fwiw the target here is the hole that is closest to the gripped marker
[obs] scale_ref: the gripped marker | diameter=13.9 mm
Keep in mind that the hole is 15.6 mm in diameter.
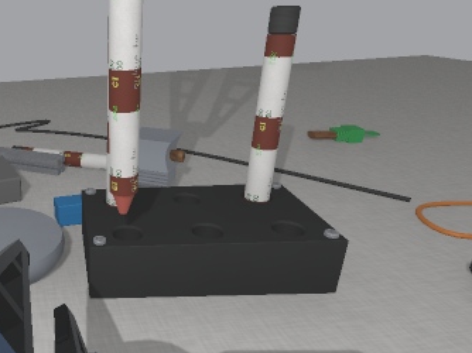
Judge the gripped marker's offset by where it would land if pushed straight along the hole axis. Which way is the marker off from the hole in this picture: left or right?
left
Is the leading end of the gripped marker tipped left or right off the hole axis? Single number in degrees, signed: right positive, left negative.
+1
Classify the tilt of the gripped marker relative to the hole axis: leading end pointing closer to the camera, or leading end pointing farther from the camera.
Farther
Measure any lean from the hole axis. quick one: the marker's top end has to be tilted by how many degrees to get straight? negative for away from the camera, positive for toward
-4°
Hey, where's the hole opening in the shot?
(127, 232)
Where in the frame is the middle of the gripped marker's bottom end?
(123, 219)
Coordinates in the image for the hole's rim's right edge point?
(142, 233)
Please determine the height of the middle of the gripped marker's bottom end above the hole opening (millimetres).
9.4
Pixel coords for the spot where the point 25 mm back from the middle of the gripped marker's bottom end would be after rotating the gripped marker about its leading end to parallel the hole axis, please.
(124, 173)
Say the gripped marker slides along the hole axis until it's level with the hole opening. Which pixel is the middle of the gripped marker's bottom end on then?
(122, 235)
